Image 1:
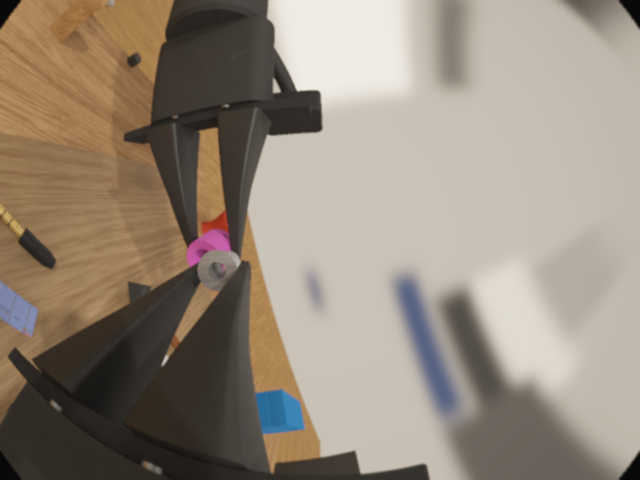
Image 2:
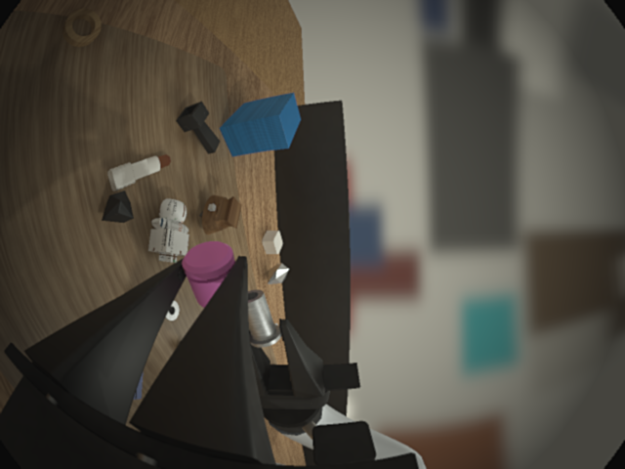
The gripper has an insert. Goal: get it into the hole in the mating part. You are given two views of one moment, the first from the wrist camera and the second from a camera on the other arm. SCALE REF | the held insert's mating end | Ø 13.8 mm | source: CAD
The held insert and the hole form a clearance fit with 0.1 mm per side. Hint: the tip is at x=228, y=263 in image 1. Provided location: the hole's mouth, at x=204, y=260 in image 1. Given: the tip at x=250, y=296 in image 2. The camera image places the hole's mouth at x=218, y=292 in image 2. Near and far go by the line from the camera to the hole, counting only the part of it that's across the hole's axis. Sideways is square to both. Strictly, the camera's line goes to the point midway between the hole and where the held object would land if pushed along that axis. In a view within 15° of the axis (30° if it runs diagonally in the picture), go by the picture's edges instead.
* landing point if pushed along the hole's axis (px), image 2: x=249, y=292
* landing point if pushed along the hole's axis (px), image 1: x=229, y=261
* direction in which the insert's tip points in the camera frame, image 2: [-0.21, -0.95, -0.23]
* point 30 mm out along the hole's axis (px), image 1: x=178, y=285
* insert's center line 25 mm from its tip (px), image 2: x=265, y=335
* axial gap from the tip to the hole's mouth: 2.4 mm
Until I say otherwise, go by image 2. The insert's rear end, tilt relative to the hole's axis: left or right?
right
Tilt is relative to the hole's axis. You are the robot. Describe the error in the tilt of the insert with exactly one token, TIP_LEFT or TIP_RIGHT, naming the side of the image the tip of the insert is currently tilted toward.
TIP_LEFT
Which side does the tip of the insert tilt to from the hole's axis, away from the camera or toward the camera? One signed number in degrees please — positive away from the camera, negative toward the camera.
19
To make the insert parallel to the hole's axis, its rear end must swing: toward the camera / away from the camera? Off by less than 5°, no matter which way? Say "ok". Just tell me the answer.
away
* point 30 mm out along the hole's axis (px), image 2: x=232, y=328
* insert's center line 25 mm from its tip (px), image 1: x=217, y=270
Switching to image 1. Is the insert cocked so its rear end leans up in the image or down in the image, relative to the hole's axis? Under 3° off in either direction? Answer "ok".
up
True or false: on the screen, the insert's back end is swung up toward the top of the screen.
True
